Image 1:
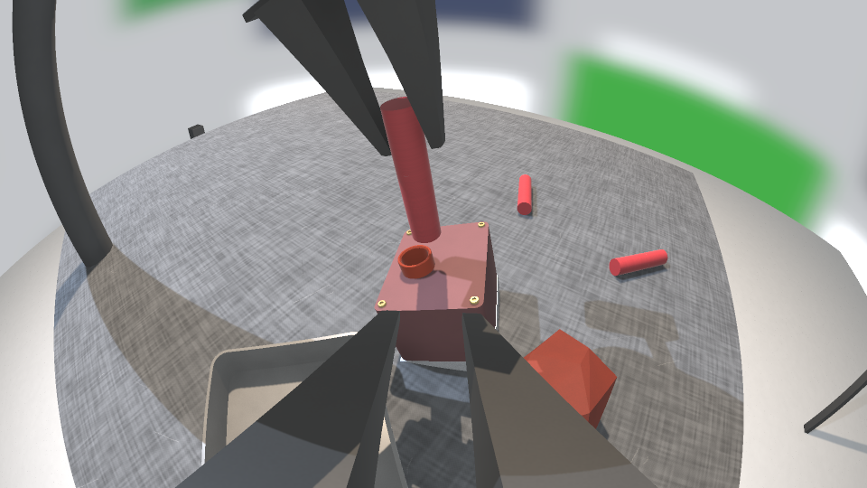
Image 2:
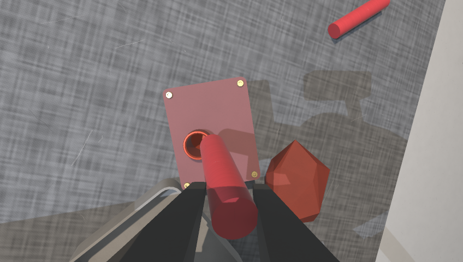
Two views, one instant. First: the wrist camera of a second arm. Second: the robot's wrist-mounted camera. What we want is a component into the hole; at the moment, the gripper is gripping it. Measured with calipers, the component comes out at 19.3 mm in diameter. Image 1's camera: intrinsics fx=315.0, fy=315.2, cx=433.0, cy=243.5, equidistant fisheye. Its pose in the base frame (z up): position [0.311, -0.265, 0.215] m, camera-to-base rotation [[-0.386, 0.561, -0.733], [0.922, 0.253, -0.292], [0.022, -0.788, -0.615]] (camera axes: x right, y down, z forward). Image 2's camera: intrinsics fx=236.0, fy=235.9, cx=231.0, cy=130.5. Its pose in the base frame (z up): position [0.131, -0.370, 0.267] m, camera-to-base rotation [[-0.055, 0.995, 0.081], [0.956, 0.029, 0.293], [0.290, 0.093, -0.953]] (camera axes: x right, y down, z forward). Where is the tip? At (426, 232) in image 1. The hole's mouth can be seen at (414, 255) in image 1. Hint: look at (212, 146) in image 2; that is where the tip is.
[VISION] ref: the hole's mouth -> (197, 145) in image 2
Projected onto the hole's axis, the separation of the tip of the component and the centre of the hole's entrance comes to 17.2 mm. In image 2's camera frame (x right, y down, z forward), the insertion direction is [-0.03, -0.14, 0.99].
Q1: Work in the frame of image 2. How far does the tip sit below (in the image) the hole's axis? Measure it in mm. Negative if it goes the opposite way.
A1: -2.9

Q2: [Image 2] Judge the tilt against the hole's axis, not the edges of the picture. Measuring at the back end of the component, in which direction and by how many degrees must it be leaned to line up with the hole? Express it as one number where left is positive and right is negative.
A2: +9°

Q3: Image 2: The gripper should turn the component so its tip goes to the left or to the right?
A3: So the tip goes to the right.

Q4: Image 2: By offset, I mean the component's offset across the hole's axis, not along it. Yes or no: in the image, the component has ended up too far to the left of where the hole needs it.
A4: No

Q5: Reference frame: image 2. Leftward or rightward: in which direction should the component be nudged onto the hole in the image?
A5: Leftward

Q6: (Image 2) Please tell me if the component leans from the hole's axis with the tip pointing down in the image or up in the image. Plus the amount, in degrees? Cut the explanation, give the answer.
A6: up, 7°

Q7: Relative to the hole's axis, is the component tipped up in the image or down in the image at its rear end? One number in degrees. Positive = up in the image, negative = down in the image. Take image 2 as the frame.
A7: -7
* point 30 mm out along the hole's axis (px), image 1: (401, 219)
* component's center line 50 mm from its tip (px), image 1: (412, 167)
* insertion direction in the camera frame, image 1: [0.24, 0.79, 0.56]
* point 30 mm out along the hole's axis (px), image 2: (193, 154)
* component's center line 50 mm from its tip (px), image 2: (222, 175)
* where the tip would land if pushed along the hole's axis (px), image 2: (213, 142)
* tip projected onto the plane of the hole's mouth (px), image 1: (432, 253)

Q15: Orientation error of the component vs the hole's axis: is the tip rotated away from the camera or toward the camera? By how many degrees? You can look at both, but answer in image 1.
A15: away, 11°

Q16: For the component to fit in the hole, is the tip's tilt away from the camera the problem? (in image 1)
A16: Yes
